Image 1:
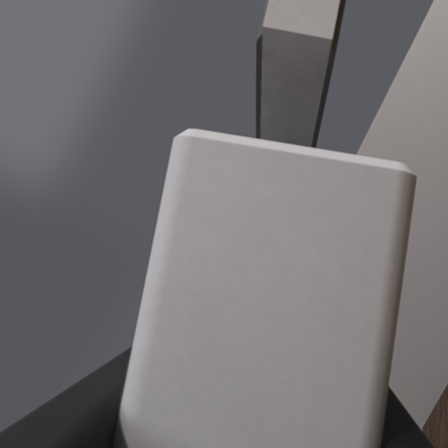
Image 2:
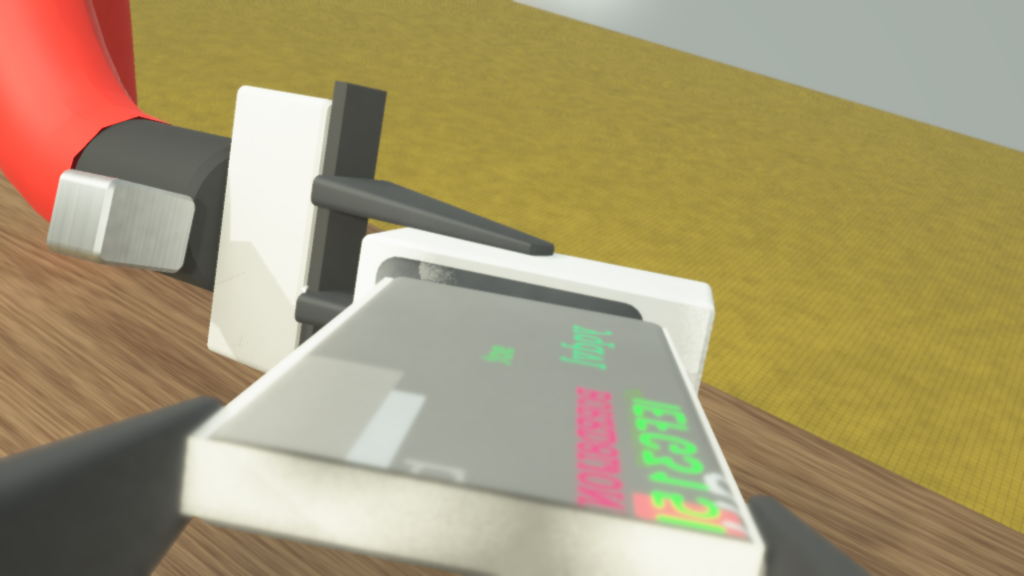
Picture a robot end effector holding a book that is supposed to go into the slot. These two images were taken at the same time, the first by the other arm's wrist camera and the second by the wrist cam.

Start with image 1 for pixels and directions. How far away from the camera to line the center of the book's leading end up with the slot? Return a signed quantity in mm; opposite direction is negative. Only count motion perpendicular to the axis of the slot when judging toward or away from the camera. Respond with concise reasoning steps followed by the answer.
Image 1: tip at (286, 138), slot at (271, 208)
Image 2: tip at (523, 322), slot at (505, 305)
Let g be the gap along the axis, d the offset away from image 1's camera, and s the offset to the right in image 1
s ≈ 0.6 mm
In image 1 it looks 14.7 mm out along the axis: 0.98 g - 0.19 d = 14.7
In image 2 it looks 6.5 mm across the axis (down is positive): 0.7 d + 0.72 s = 6.5
Solving: g = 16.7 mm, d = 8.7 mm
So: -8.7

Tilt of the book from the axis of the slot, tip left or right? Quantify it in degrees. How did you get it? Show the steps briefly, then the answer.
Tip at (286, 138)
30 mm back along its center line: (311, 15)
If it were straight, that would be at (308, 4)
The difference has a component of 4.9 px right
At about 4.63 px/mm, that's 4.9 / 4.63 = 1.1 mm
Its rear end leans asin(1.1 / 30) = 2° that way, so its tip points left
So: left, 2°

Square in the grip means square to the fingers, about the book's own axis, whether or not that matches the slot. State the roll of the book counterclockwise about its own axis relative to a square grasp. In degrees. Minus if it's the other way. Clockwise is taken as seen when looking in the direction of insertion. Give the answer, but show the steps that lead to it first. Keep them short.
Across its tip, its midline runs from (255, 132) to (316, 144)
Square in the fingers, that would run from (255, 132) to (316, 144)
So it's rolled about 0°
So: 0

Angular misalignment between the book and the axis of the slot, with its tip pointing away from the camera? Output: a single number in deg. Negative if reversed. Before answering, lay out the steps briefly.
Tip at (286, 138)
30 mm back along its center line: (311, 15)
If it were straight, that would be at (308, 4)
The difference has a component of 9.2 px away from the camera
At about 2.21 px/mm, that's 9.2 / 2.21 = 4.2 mm
Its rear end leans asin(4.2 / 30) = 8° that way, so its tip points toward the camera
So: -8

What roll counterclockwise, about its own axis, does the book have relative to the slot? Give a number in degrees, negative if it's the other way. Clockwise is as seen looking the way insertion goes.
0

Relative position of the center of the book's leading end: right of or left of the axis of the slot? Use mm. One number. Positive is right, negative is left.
0.6
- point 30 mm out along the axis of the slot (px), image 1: (296, 60)
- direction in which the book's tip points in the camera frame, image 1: [-0.19, 0.94, -0.30]
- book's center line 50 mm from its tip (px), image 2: (509, 375)
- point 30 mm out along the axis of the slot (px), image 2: (480, 323)
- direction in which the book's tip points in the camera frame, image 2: [0.07, -0.18, 0.98]
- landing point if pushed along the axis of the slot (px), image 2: (534, 313)
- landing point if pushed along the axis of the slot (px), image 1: (272, 216)
